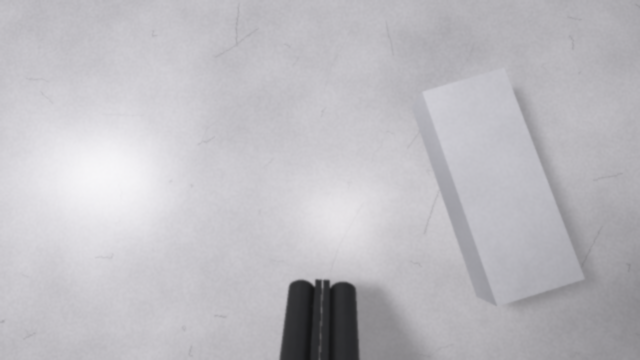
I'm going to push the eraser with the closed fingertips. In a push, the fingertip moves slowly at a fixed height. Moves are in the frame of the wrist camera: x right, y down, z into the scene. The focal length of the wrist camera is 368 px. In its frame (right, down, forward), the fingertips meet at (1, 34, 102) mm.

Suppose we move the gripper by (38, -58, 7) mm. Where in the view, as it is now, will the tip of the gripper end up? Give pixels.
(451, 96)

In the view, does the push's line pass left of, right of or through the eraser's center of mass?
Left of it

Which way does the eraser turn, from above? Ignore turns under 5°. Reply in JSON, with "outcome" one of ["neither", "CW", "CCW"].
{"outcome": "CW"}
